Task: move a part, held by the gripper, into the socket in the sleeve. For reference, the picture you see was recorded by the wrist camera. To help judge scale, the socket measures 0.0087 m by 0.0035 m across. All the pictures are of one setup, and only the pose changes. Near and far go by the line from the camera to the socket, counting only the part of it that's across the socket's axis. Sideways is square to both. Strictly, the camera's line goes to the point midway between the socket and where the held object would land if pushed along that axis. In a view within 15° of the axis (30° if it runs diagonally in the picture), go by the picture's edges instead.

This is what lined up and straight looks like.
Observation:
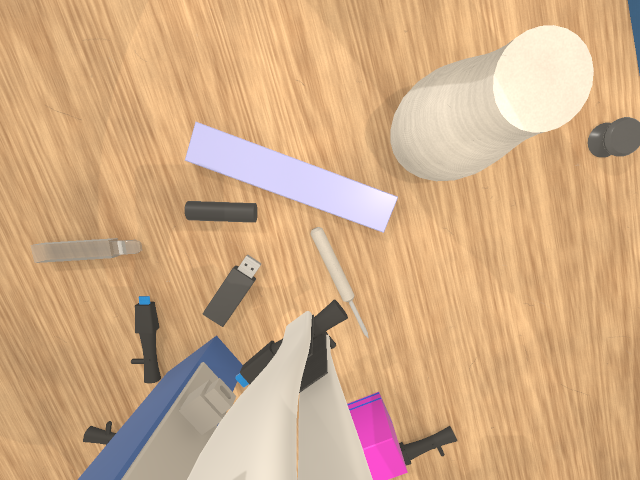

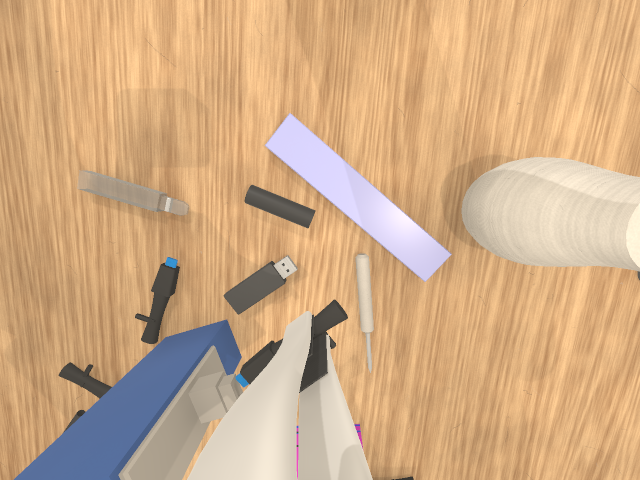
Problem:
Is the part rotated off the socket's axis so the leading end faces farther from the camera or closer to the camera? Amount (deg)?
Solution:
farther, 10°
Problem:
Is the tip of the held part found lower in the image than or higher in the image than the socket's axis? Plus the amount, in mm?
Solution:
higher, 3 mm
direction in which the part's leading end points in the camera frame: [-0.79, 0.60, 0.10]

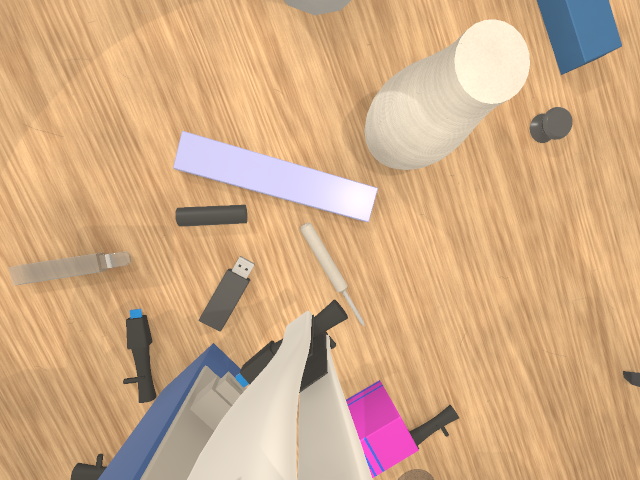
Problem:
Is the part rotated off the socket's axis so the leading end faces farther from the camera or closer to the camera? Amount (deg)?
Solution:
farther, 6°
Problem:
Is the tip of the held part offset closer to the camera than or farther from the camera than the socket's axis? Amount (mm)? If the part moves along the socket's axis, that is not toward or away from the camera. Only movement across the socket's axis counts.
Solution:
0 mm
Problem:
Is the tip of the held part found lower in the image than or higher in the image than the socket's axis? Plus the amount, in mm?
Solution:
0 mm
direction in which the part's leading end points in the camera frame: [-0.79, 0.60, 0.10]
